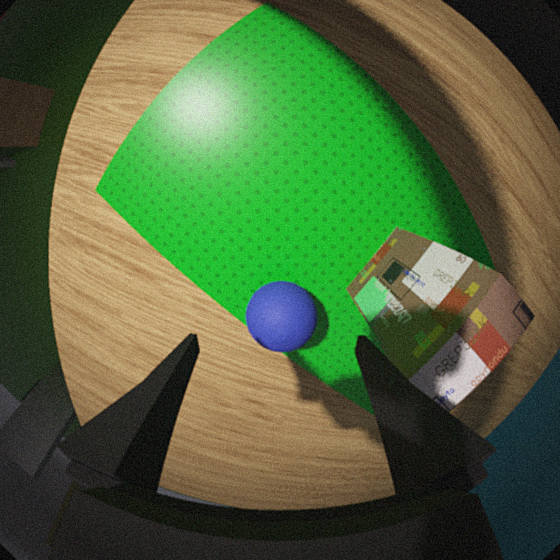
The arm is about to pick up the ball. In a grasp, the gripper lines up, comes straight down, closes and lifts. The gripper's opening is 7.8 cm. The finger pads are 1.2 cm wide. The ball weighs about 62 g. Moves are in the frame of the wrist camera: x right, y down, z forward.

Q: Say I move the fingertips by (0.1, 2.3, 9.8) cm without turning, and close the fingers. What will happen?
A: A finger catches its edge, and pushes it aside.

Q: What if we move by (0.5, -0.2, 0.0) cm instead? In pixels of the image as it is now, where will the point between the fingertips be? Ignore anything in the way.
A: (288, 341)

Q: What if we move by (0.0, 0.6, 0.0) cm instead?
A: (278, 356)
